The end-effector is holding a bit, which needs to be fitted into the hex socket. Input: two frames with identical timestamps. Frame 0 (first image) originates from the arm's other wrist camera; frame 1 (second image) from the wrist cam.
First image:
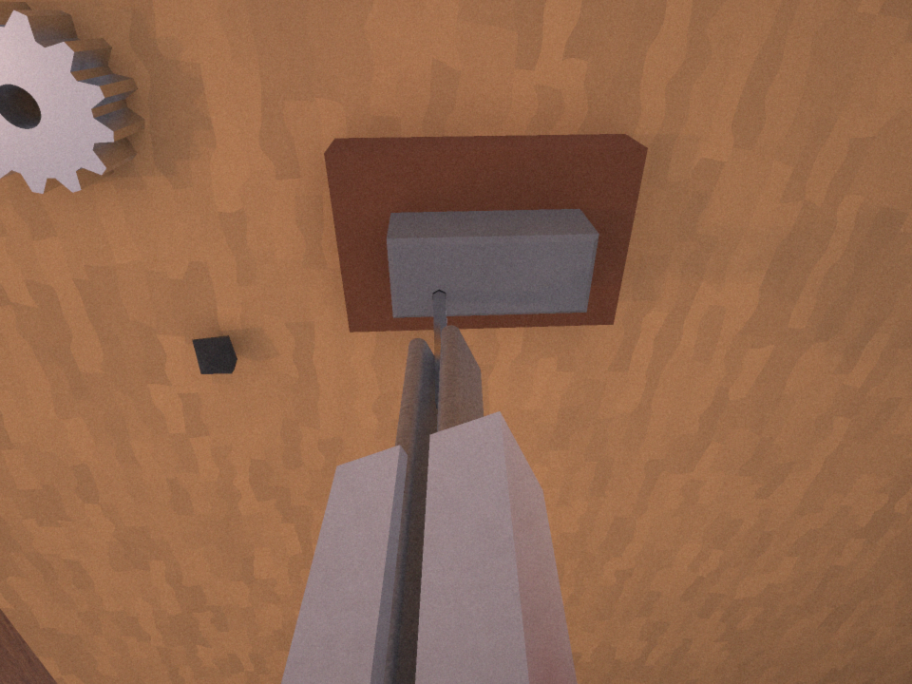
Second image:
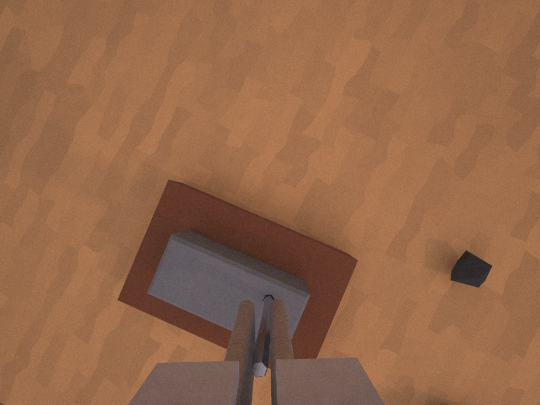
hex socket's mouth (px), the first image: (439, 296)
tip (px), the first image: (439, 296)
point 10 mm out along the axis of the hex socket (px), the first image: (439, 310)
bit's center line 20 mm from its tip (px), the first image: (440, 326)
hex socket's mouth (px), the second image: (268, 299)
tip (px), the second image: (268, 300)
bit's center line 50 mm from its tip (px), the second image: (261, 354)
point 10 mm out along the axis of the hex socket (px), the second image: (267, 306)
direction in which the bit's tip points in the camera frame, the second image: [0.04, 0.02, 1.00]
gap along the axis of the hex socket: 1.0 mm
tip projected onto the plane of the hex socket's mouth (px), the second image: (268, 300)
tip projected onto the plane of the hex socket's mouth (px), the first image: (439, 295)
